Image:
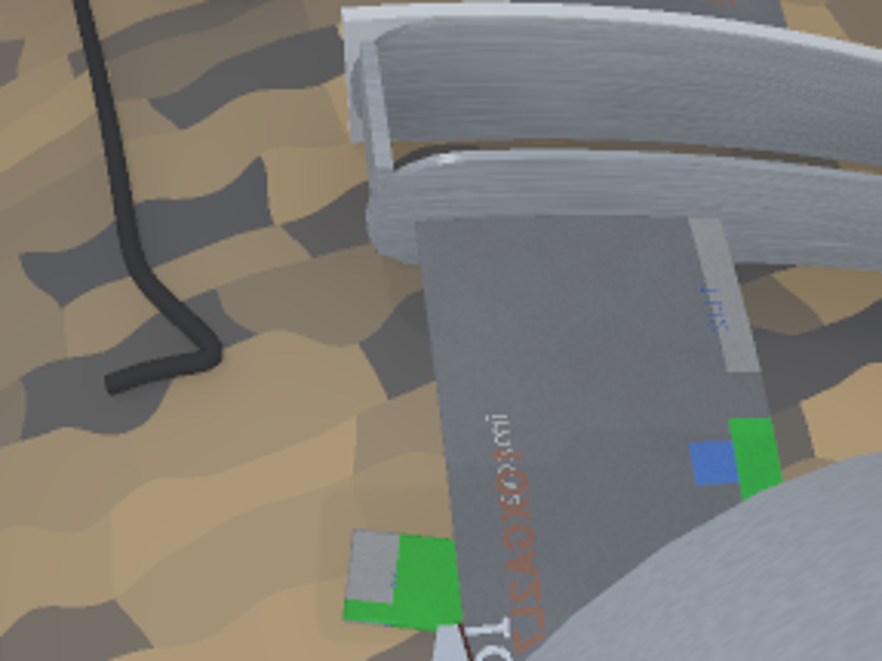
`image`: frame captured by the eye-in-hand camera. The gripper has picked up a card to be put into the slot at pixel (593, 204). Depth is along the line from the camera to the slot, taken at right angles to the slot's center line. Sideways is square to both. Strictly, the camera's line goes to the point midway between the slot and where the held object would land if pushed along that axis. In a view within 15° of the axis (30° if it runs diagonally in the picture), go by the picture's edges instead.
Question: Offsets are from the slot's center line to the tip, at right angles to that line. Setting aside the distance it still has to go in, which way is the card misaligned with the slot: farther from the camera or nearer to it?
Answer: Nearer
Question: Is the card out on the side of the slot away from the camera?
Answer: No
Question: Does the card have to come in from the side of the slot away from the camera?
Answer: No
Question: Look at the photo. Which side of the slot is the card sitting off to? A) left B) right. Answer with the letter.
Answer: A
